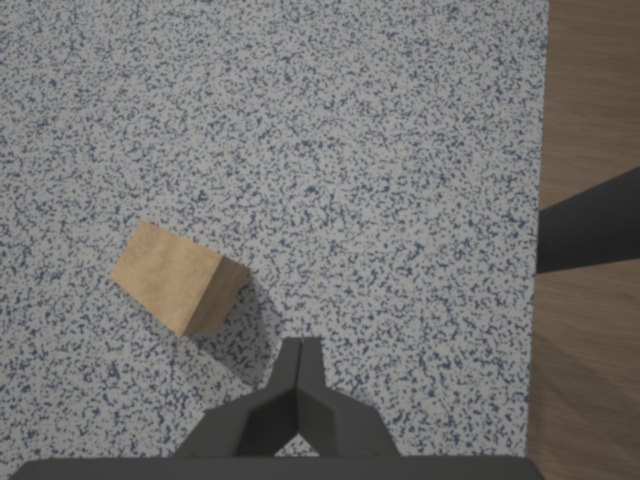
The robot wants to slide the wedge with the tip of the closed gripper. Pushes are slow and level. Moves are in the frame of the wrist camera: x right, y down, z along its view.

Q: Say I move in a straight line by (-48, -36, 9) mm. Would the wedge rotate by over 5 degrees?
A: Yes

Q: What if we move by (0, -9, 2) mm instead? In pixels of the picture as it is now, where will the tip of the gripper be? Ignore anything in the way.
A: (303, 334)

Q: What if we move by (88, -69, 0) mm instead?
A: (534, 179)

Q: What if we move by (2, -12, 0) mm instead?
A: (308, 328)
